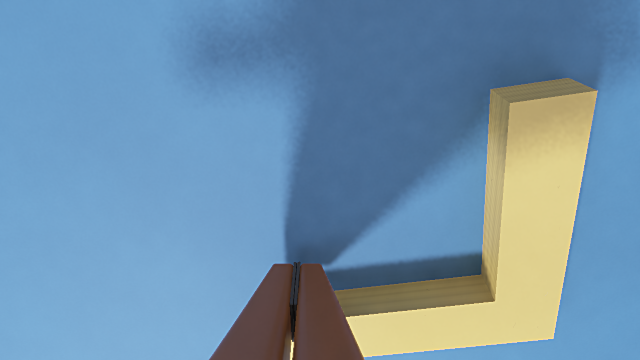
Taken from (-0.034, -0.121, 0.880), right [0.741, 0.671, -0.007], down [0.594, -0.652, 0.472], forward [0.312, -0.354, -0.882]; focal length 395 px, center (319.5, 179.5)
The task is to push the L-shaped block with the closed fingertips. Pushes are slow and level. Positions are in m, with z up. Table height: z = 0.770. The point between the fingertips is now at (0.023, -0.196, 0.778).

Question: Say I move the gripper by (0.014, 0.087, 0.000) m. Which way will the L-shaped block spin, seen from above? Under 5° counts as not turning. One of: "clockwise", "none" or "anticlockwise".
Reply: clockwise

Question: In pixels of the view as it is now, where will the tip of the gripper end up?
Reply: (545, 127)

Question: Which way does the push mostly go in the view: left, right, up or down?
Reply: right

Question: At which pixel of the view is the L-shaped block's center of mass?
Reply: (453, 274)
